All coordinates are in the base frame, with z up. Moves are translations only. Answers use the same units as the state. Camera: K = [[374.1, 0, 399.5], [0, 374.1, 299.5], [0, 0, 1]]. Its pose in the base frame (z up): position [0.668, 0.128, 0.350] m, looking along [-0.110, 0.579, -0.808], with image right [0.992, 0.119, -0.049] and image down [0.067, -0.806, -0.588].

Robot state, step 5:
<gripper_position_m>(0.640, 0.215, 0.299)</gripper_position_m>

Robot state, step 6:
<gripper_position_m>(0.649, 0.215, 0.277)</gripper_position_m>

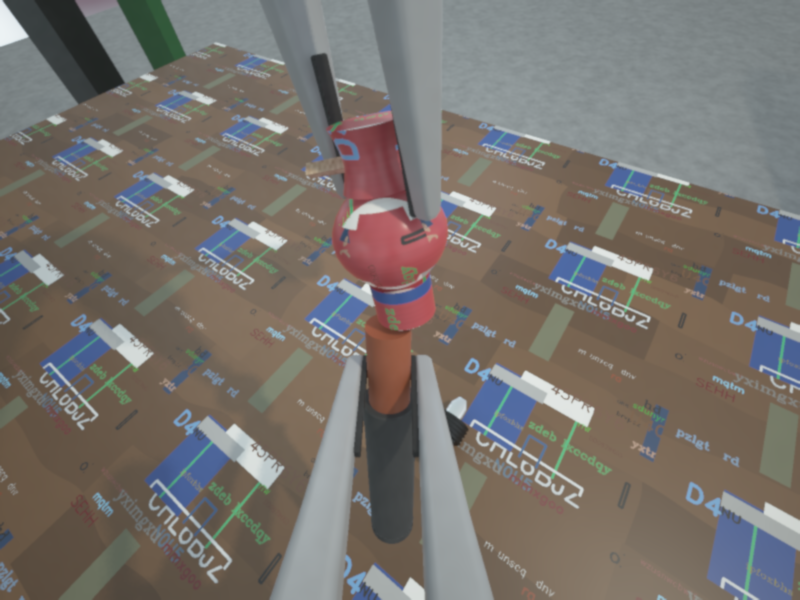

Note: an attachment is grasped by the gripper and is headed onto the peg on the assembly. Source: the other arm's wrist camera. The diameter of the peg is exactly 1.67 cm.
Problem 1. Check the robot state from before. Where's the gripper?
(0.649, 0.215, 0.277)
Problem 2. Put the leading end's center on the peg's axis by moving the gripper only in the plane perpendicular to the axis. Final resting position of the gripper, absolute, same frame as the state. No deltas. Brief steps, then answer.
Now at (0.649, 0.215, 0.277)
Move by (-0.006, -0.003, 0.001)
x: 0.649 - 0.006 = 0.643
y: 0.215 - 0.003 = 0.212
z: 0.277 + 0.001 = 0.278
Answer: (0.643, 0.212, 0.278)
